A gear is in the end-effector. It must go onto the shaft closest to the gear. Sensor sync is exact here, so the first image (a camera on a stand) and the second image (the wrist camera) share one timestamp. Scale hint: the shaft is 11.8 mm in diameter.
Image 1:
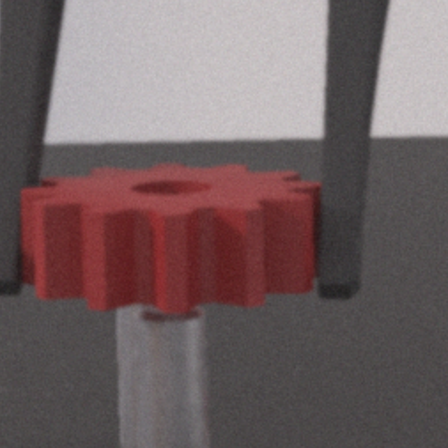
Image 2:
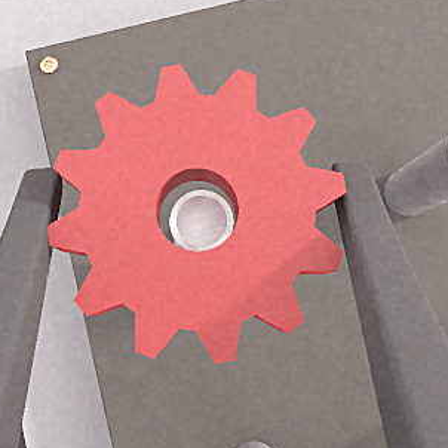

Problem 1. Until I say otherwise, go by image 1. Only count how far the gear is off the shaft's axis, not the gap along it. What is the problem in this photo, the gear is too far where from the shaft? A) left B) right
B

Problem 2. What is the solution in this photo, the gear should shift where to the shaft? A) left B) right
A

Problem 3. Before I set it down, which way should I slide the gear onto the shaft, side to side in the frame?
Left
